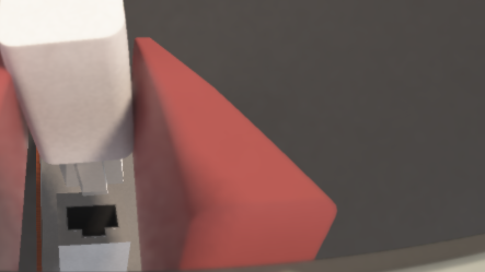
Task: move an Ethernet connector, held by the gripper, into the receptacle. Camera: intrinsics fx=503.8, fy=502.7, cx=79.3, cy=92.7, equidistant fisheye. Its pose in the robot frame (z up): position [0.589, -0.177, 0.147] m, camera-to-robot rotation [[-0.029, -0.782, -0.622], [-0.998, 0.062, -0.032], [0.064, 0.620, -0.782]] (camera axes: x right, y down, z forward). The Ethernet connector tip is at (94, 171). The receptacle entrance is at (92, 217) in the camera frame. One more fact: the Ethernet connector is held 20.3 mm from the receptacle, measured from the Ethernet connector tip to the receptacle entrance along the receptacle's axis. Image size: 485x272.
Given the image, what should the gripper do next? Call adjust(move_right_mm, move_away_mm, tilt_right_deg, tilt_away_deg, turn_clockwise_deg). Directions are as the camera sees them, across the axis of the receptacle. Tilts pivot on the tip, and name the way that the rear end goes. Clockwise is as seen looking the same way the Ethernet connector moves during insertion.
adjust(-0.2, 3.7, 6, 16, -4)

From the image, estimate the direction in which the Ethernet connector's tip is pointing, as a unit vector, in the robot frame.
[-0.96, -0.11, -0.26]

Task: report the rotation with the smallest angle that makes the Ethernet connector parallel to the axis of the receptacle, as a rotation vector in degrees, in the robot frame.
[0, 15, -8]

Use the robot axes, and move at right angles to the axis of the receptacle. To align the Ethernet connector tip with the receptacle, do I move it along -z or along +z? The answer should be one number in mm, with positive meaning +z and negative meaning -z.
-3.7
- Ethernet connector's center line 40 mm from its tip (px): (66, 41)
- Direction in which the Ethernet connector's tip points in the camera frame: [0.12, 0.58, 0.80]
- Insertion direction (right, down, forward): [0.00, 0.78, 0.62]
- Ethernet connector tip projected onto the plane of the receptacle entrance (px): (92, 229)
